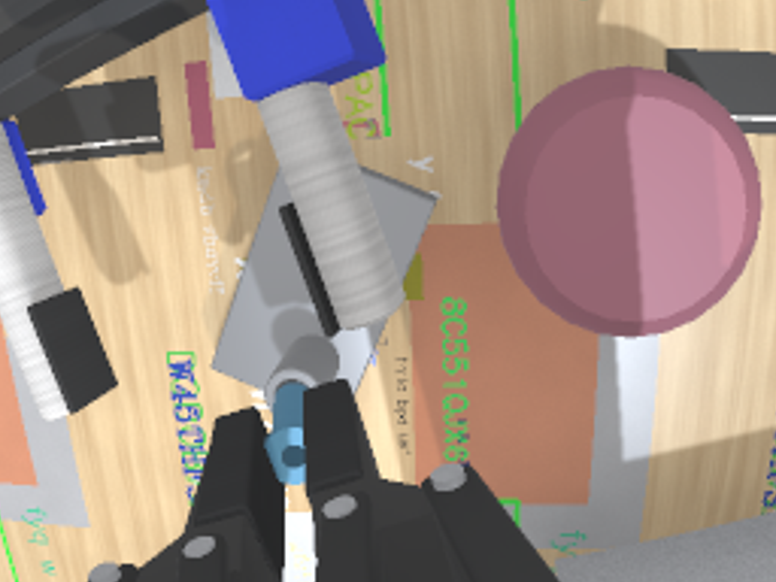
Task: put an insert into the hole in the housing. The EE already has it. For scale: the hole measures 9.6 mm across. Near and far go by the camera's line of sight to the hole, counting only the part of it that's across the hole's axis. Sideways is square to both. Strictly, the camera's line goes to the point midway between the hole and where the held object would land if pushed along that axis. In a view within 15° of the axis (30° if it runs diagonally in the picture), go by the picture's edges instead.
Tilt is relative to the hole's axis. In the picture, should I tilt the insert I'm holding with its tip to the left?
No
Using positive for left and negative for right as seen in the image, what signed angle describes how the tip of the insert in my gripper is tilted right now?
11°
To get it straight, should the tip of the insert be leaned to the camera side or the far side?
Lean it 7° to the camera side.
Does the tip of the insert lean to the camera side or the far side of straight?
It leans to the far side, by 7°.
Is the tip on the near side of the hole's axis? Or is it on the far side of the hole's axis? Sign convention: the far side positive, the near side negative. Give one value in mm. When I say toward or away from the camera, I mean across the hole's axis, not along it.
-7.8
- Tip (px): (294, 402)
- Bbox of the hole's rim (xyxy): [273, 379, 313, 415]
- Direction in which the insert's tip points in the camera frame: [0.00, -0.34, 0.94]
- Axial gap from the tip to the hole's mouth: 16.8 mm
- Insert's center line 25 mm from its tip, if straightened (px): (265, 456)
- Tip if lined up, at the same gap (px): (276, 428)
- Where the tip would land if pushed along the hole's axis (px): (309, 372)
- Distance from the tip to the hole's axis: 7.8 mm
